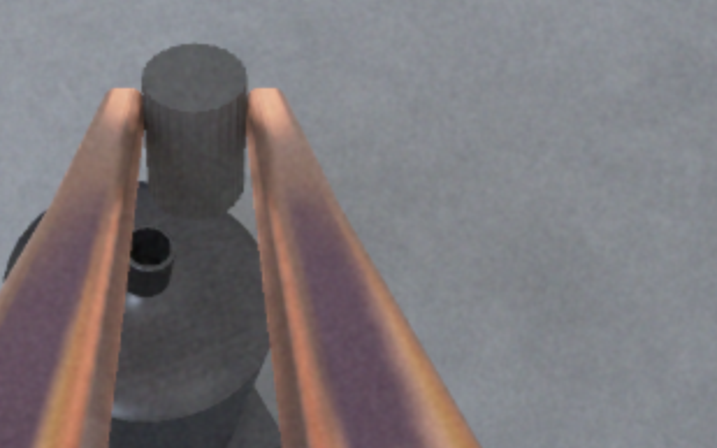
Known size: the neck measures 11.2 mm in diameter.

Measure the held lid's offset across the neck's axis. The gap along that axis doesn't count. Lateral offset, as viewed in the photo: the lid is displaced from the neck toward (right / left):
Right

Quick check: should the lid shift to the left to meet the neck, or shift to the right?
It should shift to the left.

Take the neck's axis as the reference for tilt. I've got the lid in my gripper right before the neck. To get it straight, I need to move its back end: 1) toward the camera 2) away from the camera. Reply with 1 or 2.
1

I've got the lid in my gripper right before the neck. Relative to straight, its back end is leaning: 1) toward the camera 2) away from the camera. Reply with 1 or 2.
2

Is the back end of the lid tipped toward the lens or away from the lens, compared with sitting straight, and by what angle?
Away from the lens, 7°

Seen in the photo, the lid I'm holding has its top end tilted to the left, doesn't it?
Yes

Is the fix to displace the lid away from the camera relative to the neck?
Yes

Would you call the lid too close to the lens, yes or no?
Yes

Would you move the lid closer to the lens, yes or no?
No
